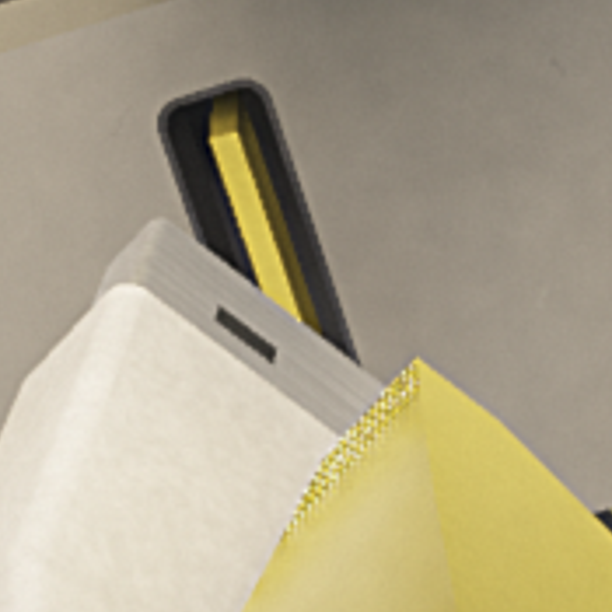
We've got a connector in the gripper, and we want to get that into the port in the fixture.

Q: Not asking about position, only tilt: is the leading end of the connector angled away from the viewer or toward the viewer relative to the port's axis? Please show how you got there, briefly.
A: Leading end at (303, 375)
10 mm back along its center line: (284, 476)
If it were straight, that would be at (307, 454)
The difference has a component of 22.9 px away from the viewer
At about 16.49 px/mm, that's 22.9 / 16.49 = 1.4 mm
Its back end leans asin(1.4 / 10) = 8° that way, so its leading end points toward the viewer
Answer: toward

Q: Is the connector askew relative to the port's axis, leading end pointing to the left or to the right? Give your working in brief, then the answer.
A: Leading end at (303, 375)
10 mm back along its center line: (284, 476)
If it were straight, that would be at (307, 454)
The difference has a component of 24.4 px to the left
At about 18.15 px/mm, that's 24.4 / 18.15 = 1.3 mm
Its back end leans asin(1.3 / 10) = 7° that way, so its leading end points to the right
Answer: right

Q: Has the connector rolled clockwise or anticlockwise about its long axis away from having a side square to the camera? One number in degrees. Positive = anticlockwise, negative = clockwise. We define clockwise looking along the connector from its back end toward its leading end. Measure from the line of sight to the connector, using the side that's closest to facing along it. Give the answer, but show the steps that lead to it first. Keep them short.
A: Across its leading end, its midline runs from (129, 242) to (471, 503)
Square to the camera, that would run from (87, 331) to (523, 419)
So it's rolled about 30° clockwise
Answer: -30

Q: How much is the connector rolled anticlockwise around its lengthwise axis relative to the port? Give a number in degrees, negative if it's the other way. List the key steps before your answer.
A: Across its leading end, its midline runs from (129, 242) to (471, 503)
Matched to the port, that would run from (233, 183) to (368, 552)
So it's rolled about 33° anticlockwise
Answer: 33

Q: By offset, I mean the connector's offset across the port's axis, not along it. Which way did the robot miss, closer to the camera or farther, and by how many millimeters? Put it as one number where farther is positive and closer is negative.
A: +1.9 mm

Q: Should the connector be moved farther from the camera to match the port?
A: No
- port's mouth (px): (274, 290)
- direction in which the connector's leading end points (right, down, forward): [0.13, -0.38, 0.92]

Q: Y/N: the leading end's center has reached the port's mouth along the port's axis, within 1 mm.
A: no
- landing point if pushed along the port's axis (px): (300, 317)
